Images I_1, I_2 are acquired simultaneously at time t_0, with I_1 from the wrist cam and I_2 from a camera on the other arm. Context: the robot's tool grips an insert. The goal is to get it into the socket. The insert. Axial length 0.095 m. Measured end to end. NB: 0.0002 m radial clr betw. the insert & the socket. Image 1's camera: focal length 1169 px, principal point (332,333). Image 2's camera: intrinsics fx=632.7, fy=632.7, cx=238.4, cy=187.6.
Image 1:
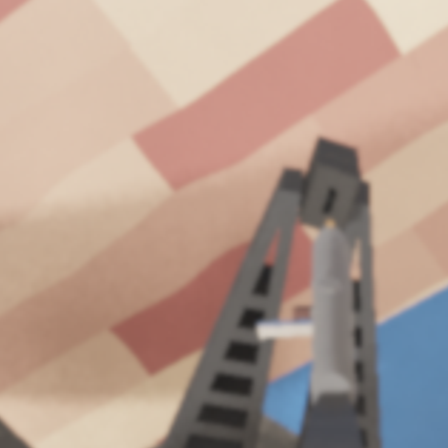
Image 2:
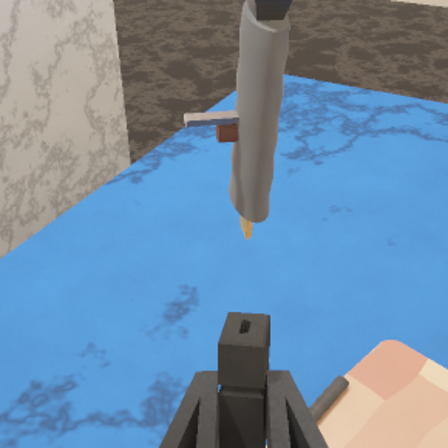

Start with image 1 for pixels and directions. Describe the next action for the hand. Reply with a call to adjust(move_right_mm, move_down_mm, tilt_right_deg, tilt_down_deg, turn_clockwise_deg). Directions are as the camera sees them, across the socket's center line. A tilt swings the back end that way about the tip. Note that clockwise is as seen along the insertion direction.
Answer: adjust(0.0, 0.0, 0, -21, 22)
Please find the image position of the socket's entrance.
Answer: (330,201)
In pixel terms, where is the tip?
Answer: (331,229)
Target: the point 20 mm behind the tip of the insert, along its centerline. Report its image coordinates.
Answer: (332,324)
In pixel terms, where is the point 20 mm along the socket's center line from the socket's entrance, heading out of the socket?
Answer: (331,238)
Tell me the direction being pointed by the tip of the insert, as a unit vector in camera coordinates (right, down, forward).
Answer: [-0.01, -0.67, 0.75]
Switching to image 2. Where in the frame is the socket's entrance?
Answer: (245,326)
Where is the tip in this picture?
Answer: (245,232)
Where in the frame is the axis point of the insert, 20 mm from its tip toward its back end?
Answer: (256,117)
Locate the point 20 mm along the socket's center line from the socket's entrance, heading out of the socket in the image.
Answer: (245,205)
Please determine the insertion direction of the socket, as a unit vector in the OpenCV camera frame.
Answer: [0.00, 0.96, 0.29]
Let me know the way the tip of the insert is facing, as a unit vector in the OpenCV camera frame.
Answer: [-0.06, 0.79, 0.61]
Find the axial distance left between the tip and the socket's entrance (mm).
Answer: 16
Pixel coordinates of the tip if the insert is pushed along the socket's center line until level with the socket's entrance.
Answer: (245,326)
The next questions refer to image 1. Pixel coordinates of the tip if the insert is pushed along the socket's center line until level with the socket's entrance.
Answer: (330,201)
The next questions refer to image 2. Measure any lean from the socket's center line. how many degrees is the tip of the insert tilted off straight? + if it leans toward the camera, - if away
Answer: -21°
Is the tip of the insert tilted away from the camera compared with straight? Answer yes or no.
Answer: yes
